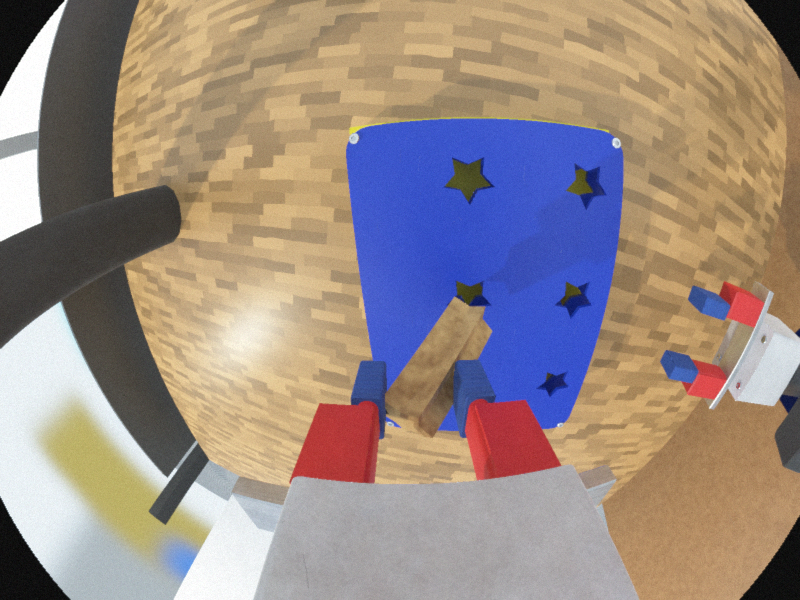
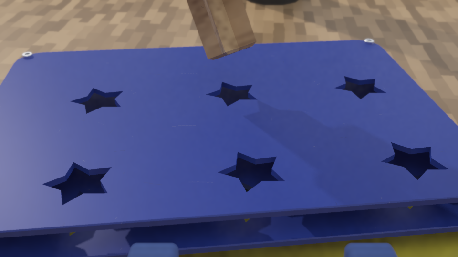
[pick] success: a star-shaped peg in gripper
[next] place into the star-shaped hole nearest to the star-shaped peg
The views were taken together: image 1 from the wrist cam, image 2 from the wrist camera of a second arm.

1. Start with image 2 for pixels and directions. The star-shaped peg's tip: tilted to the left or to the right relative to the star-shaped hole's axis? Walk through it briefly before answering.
Tip at (235, 52)
20 mm back along its center line: (220, 9)
If it were straight, that would be at (235, 8)
The difference has a component of 15.9 px to the left
At about 2.31 px/mm, that's 15.9 / 2.31 = 6.9 mm
Its tail end leans asin(6.9 / 20) = 20° that way, so its tip points to the right
Final answer: right
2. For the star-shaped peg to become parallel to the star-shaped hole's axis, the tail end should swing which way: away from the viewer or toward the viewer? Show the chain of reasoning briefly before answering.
If it were straight, the star-shaped peg would be seen about 67° from end-on
It's seen about 91° from end-on
Its tail end leans 91 - 67 = 24° away from the viewer, so its tip points toward the viewer
Final answer: toward
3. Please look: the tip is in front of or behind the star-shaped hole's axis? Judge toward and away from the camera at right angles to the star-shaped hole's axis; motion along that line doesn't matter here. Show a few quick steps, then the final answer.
Image 2: tip at (235, 52), star-shaped hole at (233, 93)
Image 1: tip at (470, 315), star-shaped hole at (469, 298)
Let g be the gap along the axis, d the offset away from image 2's camera, and s the offset to the right in image 2
s ≈ 0.8 mm
In image 2 it looks 18.2 mm out along the axis: 0.88 g + 0.47 d = 18.2
In image 1 it looks -0.6 mm across the axis (right is positive): -0.97 d + 0.24 s = -0.6
Solving: g = 20.2 mm, d = 0.8 mm
Final answer: behind
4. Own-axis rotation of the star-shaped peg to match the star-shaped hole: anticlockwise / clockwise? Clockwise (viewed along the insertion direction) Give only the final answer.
anticlockwise
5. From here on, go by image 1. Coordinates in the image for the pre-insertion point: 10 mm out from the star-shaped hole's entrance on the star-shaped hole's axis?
(470, 307)
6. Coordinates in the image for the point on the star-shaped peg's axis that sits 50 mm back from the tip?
(413, 404)
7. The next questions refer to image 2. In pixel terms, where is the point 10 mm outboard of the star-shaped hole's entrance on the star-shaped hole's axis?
(233, 73)
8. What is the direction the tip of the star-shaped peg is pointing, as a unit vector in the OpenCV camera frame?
[0.34, 0.93, 0.13]
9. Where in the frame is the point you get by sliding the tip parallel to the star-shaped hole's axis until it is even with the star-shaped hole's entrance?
(234, 92)
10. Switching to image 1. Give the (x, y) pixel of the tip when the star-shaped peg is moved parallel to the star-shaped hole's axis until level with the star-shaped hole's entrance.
(468, 297)
